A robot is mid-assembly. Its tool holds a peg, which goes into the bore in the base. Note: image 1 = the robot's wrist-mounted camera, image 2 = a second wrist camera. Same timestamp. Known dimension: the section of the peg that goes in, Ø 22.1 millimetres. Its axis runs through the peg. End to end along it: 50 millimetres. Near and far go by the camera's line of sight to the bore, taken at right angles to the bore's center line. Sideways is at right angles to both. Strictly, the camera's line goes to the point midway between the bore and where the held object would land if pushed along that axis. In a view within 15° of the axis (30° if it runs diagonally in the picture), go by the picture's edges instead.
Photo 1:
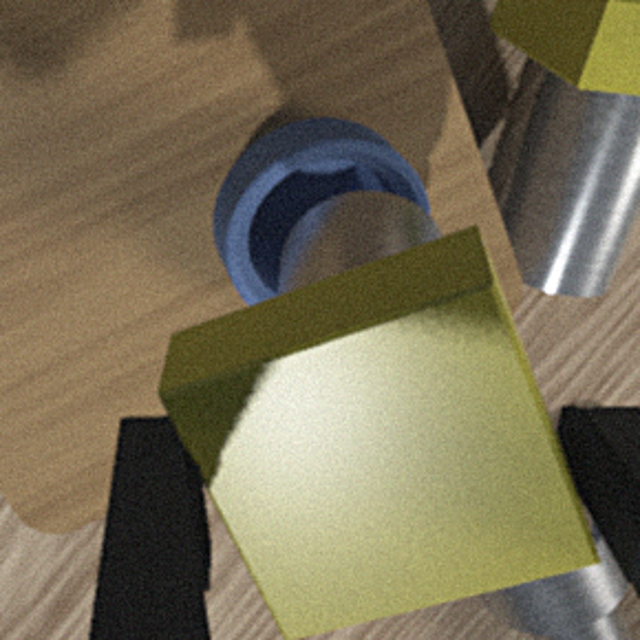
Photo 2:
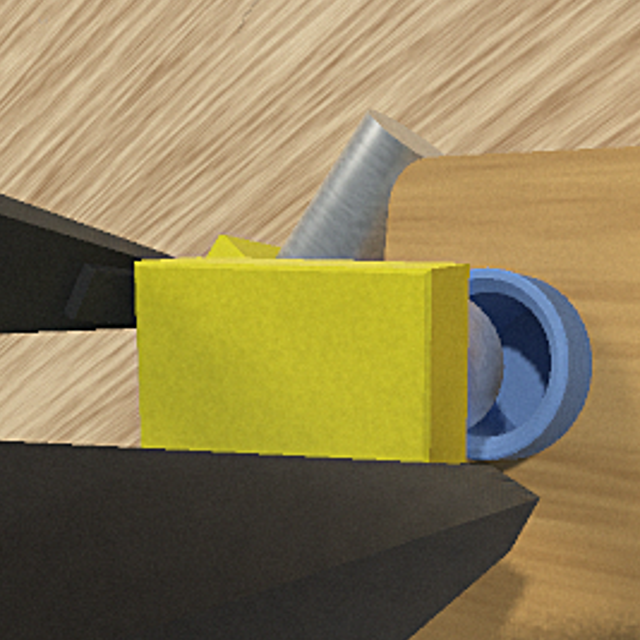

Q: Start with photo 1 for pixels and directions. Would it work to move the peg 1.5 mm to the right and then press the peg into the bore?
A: No. That move goes the wrong way. Swing the peg's rear end 12.1 degrees to the right and 11.9 degrees further from the camera, pivoting on its leading end. Move the peg 1.5 mm to the left. Then slide it straight in.
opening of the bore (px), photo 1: (329, 239)
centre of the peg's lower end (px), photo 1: (364, 268)
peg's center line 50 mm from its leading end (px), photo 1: (379, 480)
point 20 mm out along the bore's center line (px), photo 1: (375, 306)
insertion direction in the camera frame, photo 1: [-0.11, -0.50, 0.86]
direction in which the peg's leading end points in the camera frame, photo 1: [0.18, -0.46, 0.87]
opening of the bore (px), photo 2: (478, 363)
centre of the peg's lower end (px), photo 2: (430, 363)
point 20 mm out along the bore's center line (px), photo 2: (408, 356)
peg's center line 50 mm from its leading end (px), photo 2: (275, 426)
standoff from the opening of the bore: 11.7 mm
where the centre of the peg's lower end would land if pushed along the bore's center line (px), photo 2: (470, 366)
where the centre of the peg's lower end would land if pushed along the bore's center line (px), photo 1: (337, 232)
